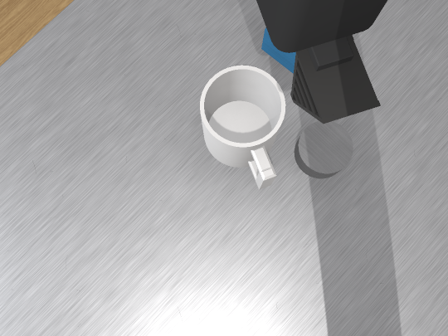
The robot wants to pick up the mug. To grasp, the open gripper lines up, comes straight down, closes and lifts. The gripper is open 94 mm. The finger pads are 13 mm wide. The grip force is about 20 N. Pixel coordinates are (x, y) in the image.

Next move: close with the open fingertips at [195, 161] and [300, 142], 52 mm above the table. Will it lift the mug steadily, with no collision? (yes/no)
yes
